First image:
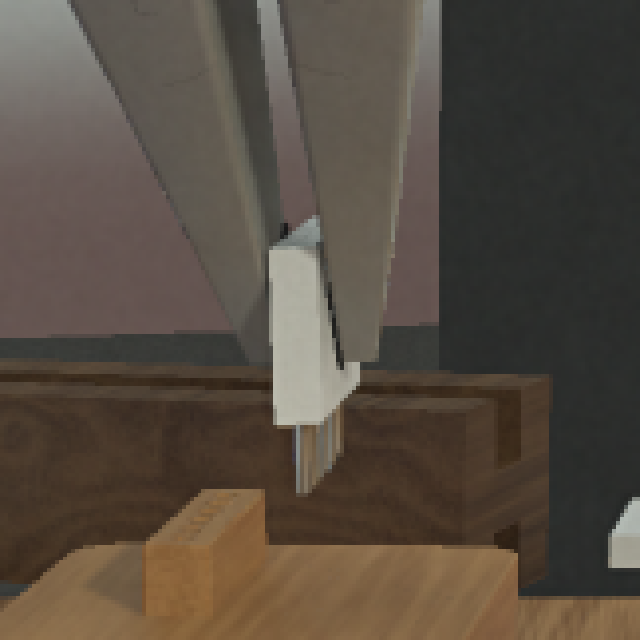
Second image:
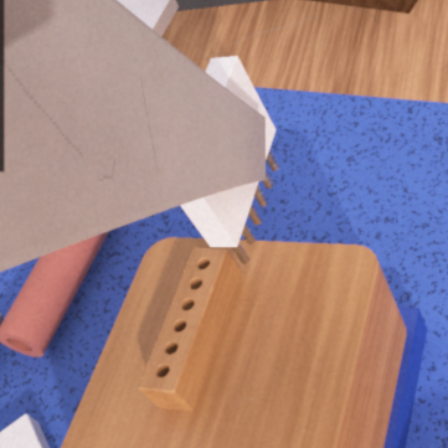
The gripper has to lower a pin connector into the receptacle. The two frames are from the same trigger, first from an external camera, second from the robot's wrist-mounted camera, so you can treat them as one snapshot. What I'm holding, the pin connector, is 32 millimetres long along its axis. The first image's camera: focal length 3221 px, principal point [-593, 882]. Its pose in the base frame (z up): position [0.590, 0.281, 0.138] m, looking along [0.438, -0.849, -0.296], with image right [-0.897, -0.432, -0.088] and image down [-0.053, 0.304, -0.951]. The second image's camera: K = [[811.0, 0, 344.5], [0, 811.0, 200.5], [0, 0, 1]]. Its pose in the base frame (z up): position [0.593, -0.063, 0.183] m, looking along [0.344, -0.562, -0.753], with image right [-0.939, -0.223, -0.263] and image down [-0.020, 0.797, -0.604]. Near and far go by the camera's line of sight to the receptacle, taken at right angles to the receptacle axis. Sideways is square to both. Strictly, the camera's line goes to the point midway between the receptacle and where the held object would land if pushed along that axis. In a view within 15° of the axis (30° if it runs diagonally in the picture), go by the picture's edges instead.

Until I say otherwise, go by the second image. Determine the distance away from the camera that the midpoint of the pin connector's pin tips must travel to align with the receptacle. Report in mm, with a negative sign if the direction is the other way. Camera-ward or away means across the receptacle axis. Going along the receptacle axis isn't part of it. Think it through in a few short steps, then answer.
The second image: bottom at [260, 212], receptacle at [183, 314]
The first image: bottom at [320, 473], receptacle at [205, 515]
Let g be the gap along the axis, d the offset away from the second image's camera, and s the offset to the right in the second image
s ≈ 25.8 mm
In the second image it looks 6.7 mm out along the axis: 0.65 g + 0.76 d - 0.09 s = 6.7
In the first image it looks 5.0 mm out along the axis: 0.98 g + 0.17 d + 0.11 s = 5.0
Solving: g = 0.2 mm, d = 11.7 mm
=> -11.7
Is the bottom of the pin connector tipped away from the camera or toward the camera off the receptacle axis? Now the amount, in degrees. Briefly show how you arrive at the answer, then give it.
If it were straight, the pin connector would be seen about 43° from end-on
It's seen about 44° from end-on
Its upper end leans 44 - 43 = 1° away from the camera, so its bottom points toward the camera
=> Toward, 1°
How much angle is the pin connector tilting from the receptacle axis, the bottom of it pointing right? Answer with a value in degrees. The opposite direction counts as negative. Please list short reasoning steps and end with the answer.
Bottom at [260, 212]
10 mm back along its center line: [243, 184]
If it were straight, that would be at [244, 184]
The difference has a component of 0.8 px left
At about 4.7 px/mm, that's 0.8 / 4.7 = 0.2 mm
Its upper end leans asin(0.2 / 10) = 1° that way, so its bottom points right
=> 1
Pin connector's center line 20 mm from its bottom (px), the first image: [316, 324]
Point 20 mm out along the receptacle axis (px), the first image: [202, 360]
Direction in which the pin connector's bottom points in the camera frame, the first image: [0.11, 0.95, 0.29]
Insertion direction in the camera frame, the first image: [0.09, 0.95, 0.30]
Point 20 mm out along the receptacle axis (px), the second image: [140, 262]
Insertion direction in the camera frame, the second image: [0.26, 0.60, 0.75]
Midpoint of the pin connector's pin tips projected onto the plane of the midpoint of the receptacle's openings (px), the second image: [261, 212]
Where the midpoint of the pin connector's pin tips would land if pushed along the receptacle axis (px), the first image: [320, 474]
